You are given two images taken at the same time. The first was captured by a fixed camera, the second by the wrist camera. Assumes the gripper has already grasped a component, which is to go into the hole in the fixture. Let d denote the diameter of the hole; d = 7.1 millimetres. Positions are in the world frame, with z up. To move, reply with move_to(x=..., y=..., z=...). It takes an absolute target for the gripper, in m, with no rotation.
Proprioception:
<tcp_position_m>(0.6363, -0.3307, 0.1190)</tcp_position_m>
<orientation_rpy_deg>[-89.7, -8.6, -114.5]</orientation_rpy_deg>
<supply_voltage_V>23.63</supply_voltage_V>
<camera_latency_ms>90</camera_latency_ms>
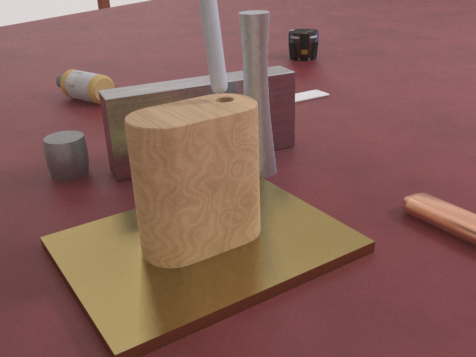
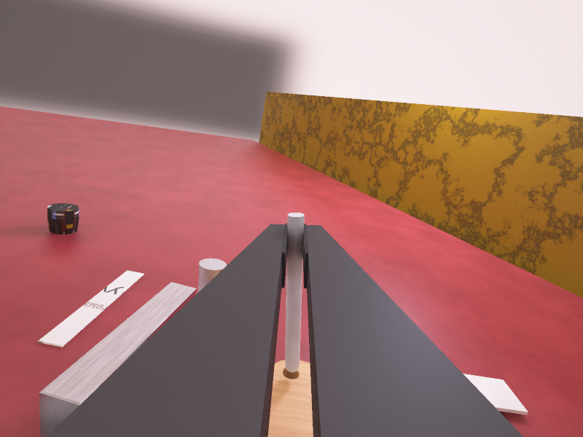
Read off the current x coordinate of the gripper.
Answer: 0.6363 m
